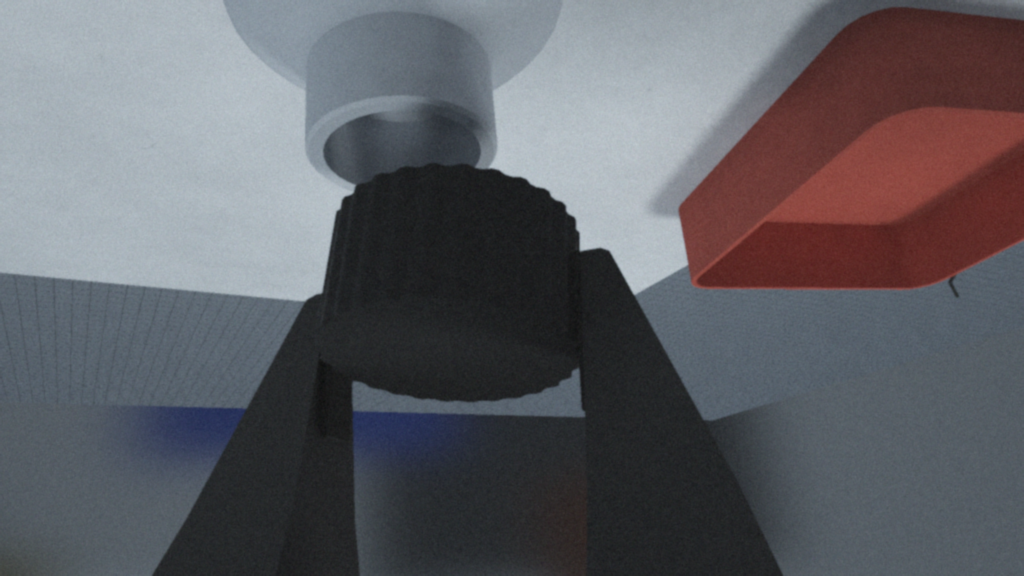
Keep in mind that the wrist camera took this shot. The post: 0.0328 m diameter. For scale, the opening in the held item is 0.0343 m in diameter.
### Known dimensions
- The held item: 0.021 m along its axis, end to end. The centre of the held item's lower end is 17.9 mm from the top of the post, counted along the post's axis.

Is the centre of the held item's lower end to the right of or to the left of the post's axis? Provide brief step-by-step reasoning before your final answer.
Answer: Leading end at (458, 237), post at (403, 155)
Gap along the axis ≈ 17.9 mm
Pushed straight on, it lands at (451, 141)
Its miss has a component of 49.3 px to the right
Scale that way ≈ 5.89 px/mm
Offset = 49.3 / 5.89 = 8.4 mm
Final answer: Right

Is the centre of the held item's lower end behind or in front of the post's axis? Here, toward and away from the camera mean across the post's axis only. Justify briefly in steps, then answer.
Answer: Leading end at (458, 237), post at (403, 155)
Gap along the axis ≈ 17.9 mm
Pushed straight on, it lands at (451, 141)
Its miss has a component of 12.4 px toward the viewer
Scale that way ≈ 3.14 px/mm
Offset = 12.4 / 3.14 = 3.9 mm
Final answer: In front

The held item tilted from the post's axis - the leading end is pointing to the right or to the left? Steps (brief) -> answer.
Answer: Leading end at (458, 237)
20 mm back along its center line: (449, 353)
If it were straight, that would be at (465, 358)
The difference has a component of 16.8 px to the left
At about 6.72 px/mm, that's 16.8 / 6.72 = 2.5 mm
Its back end leans asin(2.5 / 20) = 7° that way, so its leading end points to the right
Final answer: Right

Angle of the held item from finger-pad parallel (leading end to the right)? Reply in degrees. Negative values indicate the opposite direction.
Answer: 1

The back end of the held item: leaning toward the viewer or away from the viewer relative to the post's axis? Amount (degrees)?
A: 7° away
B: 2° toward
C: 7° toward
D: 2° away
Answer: C

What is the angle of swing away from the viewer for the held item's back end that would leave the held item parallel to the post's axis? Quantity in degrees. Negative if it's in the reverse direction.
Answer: 7
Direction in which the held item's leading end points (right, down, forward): [0.03, -0.88, 0.47]
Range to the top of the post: 13.3 cm
